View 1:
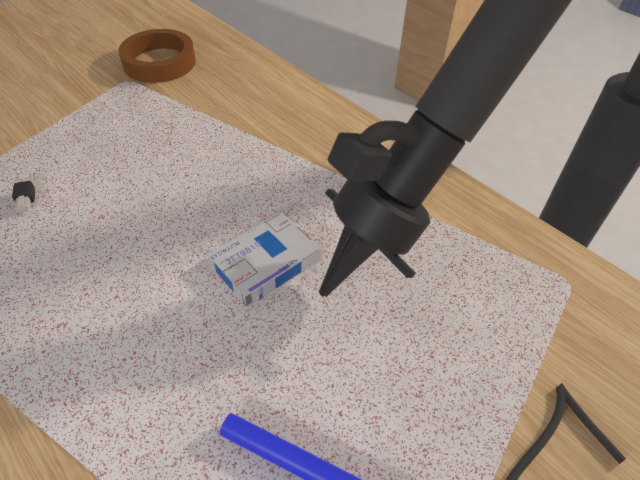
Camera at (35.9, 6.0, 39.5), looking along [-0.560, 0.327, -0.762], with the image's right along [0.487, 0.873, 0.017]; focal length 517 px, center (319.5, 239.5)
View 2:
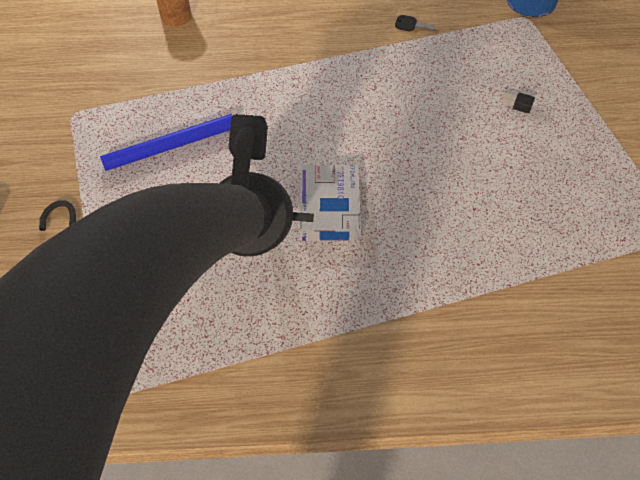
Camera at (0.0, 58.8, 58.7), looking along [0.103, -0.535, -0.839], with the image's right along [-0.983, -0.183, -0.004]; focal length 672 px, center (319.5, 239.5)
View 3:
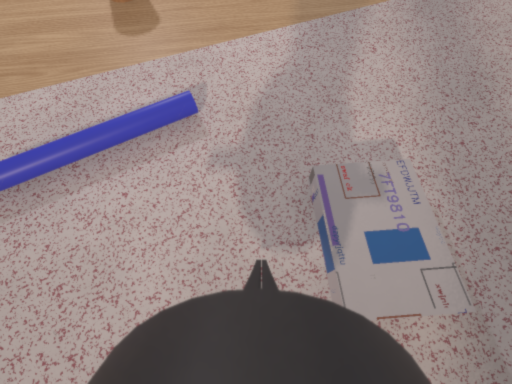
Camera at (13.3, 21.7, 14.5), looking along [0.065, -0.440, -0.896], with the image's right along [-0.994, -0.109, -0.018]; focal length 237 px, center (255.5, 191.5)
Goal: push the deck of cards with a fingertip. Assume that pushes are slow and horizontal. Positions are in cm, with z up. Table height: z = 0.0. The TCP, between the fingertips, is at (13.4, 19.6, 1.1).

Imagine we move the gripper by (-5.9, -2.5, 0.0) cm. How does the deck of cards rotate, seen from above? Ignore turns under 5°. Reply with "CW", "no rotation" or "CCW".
no rotation

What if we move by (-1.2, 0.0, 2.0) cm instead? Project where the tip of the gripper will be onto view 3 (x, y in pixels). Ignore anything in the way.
(287, 261)

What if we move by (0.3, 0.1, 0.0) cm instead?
(255, 265)

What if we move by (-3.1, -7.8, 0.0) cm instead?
(318, 153)

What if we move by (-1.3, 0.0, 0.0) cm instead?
(284, 268)

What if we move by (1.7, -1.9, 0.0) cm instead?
(235, 229)
